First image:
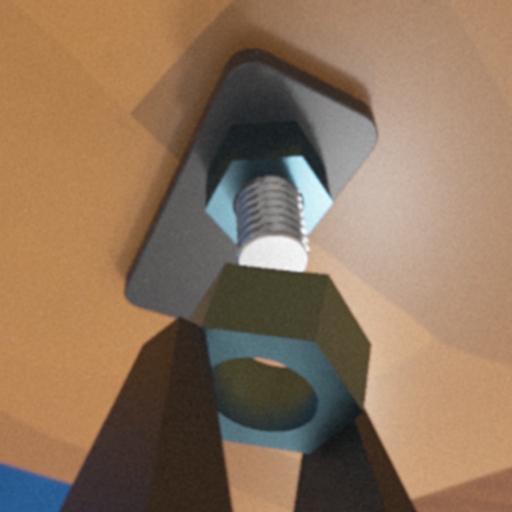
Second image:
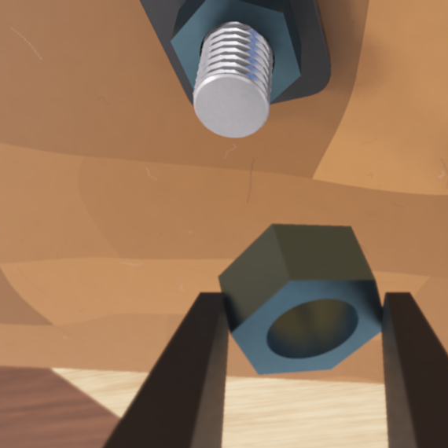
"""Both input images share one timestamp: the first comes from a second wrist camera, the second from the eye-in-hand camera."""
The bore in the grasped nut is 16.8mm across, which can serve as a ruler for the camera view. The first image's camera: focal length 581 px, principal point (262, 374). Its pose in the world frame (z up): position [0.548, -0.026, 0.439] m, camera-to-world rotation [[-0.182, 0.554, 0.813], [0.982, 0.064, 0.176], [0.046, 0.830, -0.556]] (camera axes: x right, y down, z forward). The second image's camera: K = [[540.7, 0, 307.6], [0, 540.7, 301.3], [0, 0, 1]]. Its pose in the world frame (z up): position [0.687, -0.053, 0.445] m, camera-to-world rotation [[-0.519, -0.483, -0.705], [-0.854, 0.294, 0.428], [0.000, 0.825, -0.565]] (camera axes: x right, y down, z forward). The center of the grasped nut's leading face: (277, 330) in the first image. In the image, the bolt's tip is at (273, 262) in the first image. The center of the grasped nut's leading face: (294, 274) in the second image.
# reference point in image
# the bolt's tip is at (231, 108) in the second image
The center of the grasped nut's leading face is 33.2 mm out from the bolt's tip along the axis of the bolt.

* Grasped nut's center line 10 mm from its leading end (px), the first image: (265, 378)
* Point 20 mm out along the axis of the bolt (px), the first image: (278, 335)
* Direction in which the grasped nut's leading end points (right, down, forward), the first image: [0.20, -0.75, 0.63]
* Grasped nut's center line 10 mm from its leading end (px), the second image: (307, 314)
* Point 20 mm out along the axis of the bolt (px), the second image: (222, 176)
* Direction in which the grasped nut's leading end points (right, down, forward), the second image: [-0.26, -0.75, 0.61]
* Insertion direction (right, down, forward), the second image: [0.00, -0.82, 0.57]
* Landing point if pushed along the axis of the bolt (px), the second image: (296, 157)
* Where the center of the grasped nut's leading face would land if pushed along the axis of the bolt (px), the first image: (267, 192)

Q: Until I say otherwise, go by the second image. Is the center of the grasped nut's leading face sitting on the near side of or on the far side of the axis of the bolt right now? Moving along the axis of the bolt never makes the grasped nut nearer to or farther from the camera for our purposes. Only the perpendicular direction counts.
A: Far side

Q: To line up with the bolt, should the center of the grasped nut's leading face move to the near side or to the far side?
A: Near side

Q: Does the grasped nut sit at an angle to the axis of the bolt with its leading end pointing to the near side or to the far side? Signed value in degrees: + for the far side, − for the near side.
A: +7

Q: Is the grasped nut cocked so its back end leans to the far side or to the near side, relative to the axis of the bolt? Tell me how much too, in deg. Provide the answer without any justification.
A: Near side, 7°

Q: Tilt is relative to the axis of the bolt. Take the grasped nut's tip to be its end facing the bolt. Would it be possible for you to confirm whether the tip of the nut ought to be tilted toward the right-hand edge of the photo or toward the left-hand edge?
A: It ought to be tilted toward the right-hand edge.

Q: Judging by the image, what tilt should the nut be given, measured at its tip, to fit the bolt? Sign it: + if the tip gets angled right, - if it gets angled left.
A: 14°

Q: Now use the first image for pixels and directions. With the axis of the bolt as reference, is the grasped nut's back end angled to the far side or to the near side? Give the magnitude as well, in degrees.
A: Near side, 7°

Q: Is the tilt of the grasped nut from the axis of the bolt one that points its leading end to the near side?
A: No
